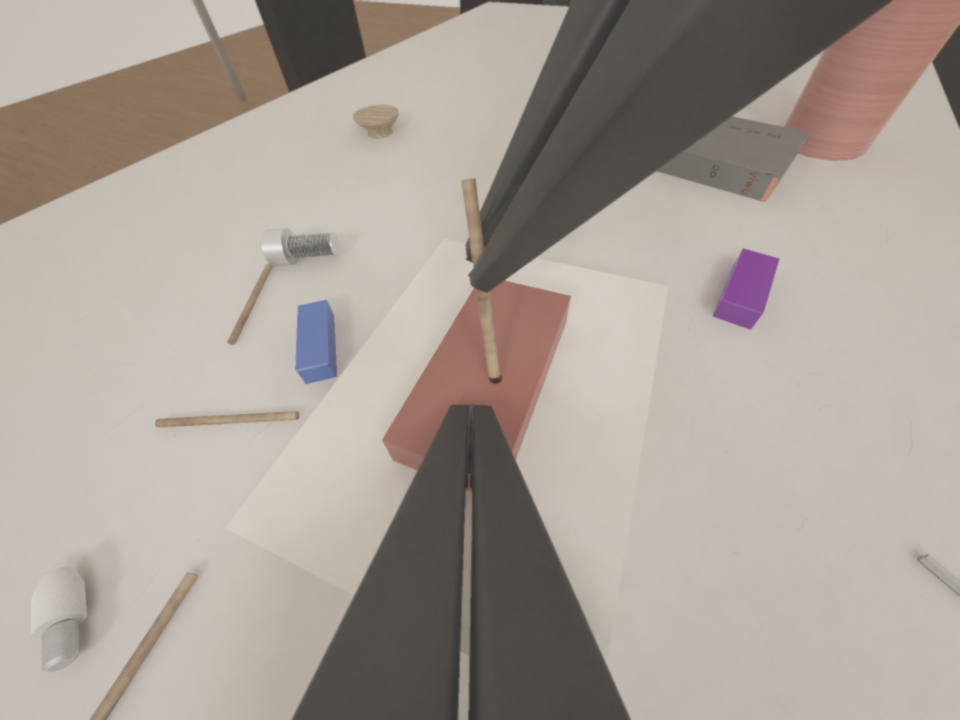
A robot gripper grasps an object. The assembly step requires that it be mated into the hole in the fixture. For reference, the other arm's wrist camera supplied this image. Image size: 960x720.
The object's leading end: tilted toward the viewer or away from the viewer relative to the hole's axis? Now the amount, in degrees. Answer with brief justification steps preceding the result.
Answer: If it were straight, the object would be seen about 35° from end-on
It's seen about 59° from end-on
Its upper end leans 59 - 35 = 24° away from the viewer, so its leading end points toward the viewer
Answer: toward, 24°
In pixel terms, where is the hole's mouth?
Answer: (495, 378)
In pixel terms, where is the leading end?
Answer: (494, 375)
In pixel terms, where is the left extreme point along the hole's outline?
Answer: (488, 378)
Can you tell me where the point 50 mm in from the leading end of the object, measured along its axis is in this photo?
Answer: (477, 247)
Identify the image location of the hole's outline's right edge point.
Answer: (502, 377)
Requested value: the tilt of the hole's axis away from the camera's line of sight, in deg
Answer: 35°
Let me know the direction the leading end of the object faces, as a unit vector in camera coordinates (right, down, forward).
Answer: [0.13, 0.88, 0.46]
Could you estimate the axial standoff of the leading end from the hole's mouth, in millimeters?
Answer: 2.2 mm
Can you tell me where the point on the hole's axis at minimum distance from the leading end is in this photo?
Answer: (495, 374)
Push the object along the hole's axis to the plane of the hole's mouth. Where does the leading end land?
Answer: (494, 378)
